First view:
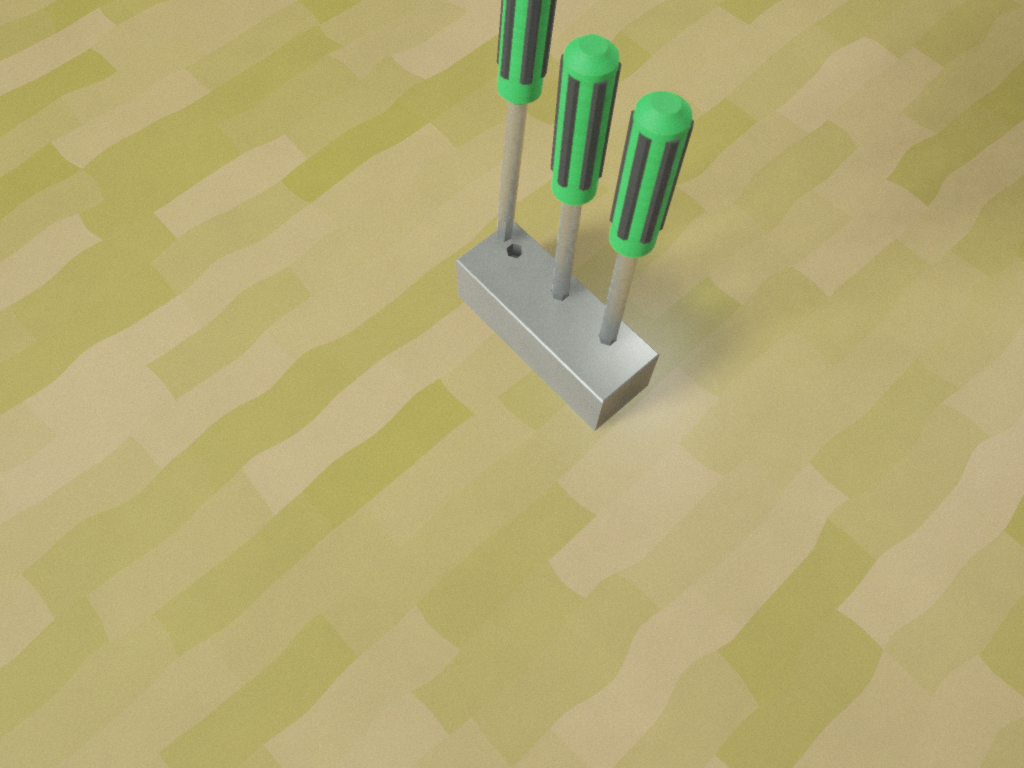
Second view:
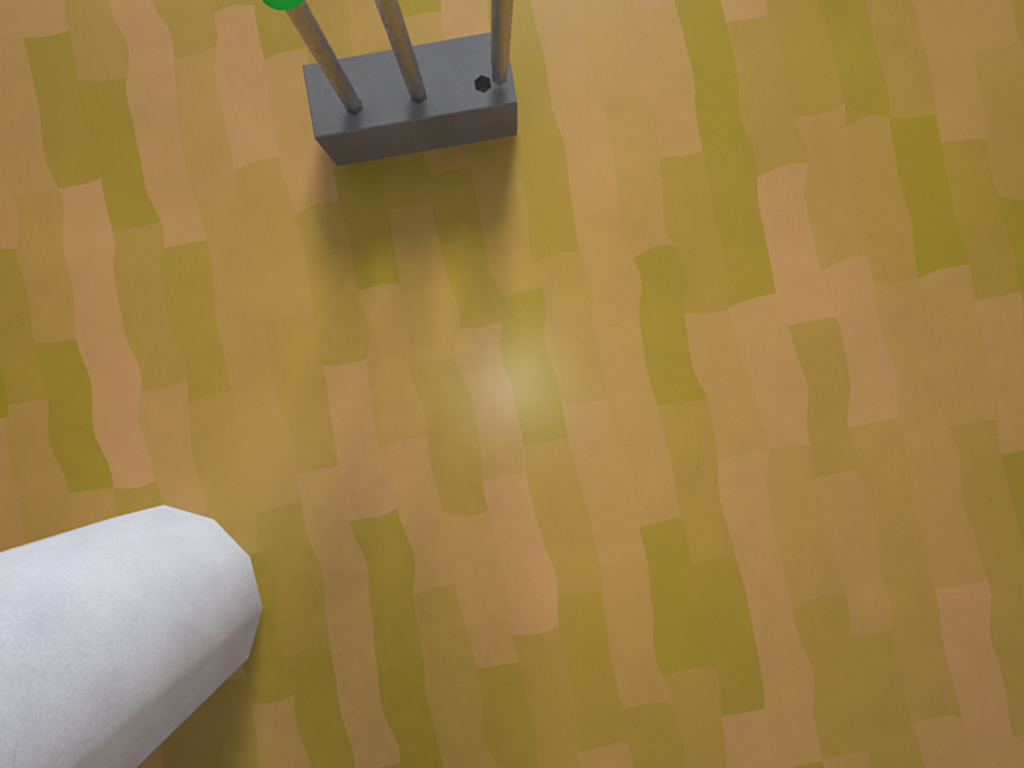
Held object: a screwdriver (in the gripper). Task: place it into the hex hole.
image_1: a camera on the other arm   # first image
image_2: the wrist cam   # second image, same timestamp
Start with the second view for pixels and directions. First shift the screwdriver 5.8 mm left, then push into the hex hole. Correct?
Not yet. Tilt the screwdriver's rear end 2.3° left and 6.0° farther from the camera, pivoting on its lower end. Turn it 9.6° counterclockwise, as seen from its rear end. Then make that move, and guide it straight in.
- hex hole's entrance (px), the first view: (514, 250)
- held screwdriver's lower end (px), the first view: (503, 236)
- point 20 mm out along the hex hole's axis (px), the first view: (516, 214)
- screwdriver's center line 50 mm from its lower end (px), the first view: (515, 122)
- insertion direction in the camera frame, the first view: [-0.01, 0.43, 0.90]
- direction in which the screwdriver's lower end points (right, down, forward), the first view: [-0.07, 0.52, 0.85]
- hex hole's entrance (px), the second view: (482, 83)
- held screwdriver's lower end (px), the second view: (499, 77)
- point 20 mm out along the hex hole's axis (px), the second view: (478, 46)
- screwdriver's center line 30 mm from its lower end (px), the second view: (501, 26)
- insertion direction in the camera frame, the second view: [0.01, 0.00, 1.00]
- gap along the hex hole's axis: 2.3 mm
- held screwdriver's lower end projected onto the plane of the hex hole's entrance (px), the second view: (499, 81)
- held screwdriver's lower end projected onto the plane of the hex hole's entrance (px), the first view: (503, 239)
